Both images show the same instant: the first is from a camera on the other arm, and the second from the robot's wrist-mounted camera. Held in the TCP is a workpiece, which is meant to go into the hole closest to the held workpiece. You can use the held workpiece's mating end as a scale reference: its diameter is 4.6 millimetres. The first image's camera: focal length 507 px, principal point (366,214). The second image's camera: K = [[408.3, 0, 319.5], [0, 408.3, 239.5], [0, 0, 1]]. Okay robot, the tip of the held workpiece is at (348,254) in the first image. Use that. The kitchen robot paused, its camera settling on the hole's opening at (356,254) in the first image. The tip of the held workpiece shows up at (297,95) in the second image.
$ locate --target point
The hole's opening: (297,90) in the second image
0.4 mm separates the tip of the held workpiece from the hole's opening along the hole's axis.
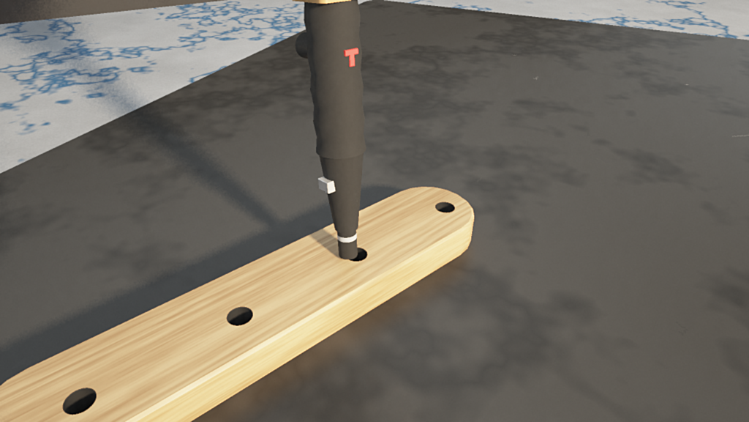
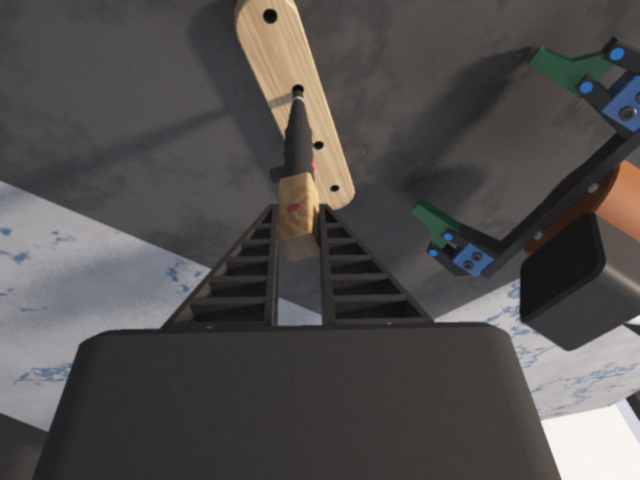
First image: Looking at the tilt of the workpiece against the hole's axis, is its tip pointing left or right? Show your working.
Tip at (348,254)
50 mm back along its center line: (333,37)
If it were straight, that would be at (343,44)
The difference has a component of 10.2 px left
At about 5.29 px/mm, that's 10.2 / 5.29 = 1.9 mm
Its back end leans asin(1.9 / 50) = 2° that way, so its tip points right
Answer: Right
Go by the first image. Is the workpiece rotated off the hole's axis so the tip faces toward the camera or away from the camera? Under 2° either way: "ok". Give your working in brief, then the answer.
If it were straight, the workpiece would be seen about 51° from end-on
It's seen about 58° from end-on
Its back end leans 58 - 51 = 7° away from the camera, so its tip points toward the camera
Answer: Toward
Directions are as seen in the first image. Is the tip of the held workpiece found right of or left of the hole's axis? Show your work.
Tip at (348,254), hole at (356,254)
Gap along the axis ≈ 0.4 mm
Pushed straight in, it lands at (348,256)
Its miss has a component of 8.2 px left
Scale that way ≈ 4.14 px/mm
Offset = 8.2 / 4.14 = 2.0 mm
Answer: Left
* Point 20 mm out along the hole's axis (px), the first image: (355,183)
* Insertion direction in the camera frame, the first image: [0.00, 0.82, 0.57]
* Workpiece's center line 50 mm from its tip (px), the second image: (299,174)
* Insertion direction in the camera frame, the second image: [-0.17, -0.77, 0.61]
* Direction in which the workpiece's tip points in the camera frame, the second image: [-0.04, -0.78, 0.63]
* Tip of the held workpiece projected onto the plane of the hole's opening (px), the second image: (297,94)
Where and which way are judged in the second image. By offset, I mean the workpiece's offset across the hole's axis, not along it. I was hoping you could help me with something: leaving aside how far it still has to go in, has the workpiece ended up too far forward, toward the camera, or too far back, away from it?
back
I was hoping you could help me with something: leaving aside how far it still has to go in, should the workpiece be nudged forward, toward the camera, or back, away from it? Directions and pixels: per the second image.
forward
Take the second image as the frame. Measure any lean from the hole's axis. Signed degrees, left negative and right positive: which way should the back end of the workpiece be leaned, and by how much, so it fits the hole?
+7°
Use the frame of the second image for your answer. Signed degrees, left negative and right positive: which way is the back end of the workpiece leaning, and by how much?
-7°
